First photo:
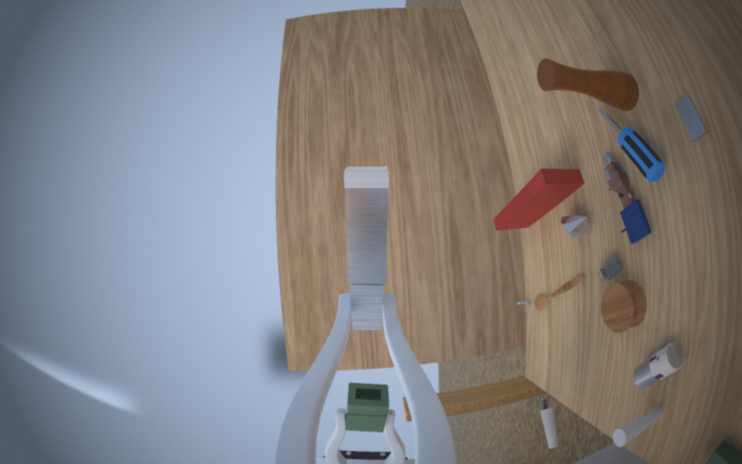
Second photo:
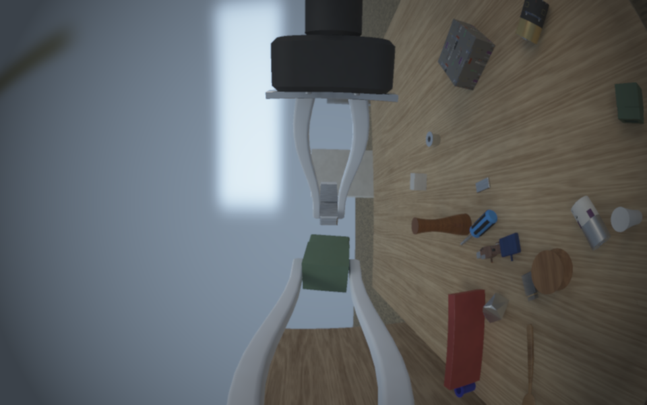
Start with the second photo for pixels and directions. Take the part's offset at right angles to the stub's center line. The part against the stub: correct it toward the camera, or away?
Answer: away
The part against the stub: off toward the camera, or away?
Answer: toward the camera
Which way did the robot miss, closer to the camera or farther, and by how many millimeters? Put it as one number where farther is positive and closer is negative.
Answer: -8.8 mm
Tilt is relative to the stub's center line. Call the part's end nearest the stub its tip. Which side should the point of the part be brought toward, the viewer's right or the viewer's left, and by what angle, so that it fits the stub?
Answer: The viewer's left, 5°
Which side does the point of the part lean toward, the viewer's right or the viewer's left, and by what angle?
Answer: The viewer's right, 5°
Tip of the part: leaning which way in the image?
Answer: Right
